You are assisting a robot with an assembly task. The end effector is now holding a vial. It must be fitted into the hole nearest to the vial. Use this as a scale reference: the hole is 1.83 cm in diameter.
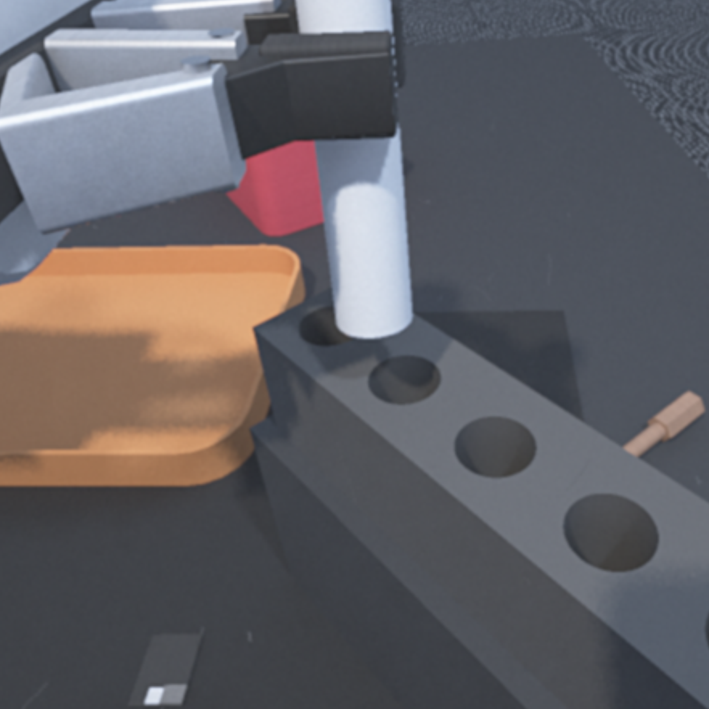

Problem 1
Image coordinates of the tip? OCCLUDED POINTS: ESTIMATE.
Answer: [374, 322]
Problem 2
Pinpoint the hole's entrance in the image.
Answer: [404, 379]
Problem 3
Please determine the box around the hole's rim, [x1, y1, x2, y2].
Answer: [367, 355, 441, 404]
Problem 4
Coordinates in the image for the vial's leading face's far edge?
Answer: [373, 307]
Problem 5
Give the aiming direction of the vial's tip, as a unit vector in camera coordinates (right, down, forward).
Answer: [0.04, 0.88, 0.47]
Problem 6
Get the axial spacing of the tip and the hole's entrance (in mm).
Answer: 19.2
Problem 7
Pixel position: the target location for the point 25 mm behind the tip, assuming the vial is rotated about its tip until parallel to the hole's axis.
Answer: [363, 227]
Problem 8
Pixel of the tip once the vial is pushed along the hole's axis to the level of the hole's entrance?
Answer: [382, 384]
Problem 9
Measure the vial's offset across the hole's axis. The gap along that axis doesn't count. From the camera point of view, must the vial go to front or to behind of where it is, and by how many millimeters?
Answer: To behind, 1.1 mm
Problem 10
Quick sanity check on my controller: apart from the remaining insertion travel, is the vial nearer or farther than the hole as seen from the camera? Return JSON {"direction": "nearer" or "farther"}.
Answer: {"direction": "nearer"}
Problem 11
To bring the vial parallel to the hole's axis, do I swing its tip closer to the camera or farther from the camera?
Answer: farther
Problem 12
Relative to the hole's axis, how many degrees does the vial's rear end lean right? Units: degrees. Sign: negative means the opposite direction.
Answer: +1
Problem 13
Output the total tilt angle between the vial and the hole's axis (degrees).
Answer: 9
